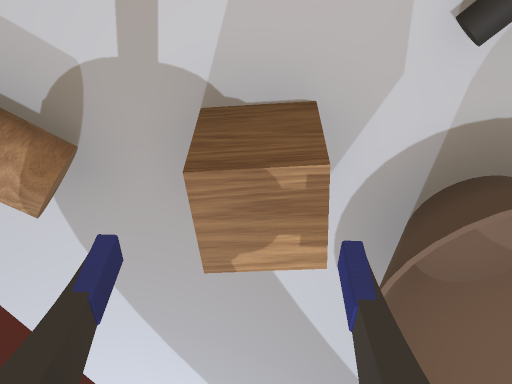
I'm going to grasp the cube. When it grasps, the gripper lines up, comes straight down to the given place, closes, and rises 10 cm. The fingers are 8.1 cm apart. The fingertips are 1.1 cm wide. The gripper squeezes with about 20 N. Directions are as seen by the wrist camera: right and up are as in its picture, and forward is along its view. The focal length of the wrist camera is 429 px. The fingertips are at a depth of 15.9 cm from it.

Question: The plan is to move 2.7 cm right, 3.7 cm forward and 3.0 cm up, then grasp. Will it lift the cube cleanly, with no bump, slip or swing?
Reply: No

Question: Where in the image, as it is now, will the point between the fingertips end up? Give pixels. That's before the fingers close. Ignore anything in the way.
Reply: [294, 173]

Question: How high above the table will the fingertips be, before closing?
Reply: 3.5 cm

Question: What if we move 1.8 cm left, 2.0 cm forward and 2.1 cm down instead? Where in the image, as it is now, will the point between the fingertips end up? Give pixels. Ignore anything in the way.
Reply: [189, 294]

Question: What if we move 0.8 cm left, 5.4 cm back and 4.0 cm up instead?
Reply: [183, 117]
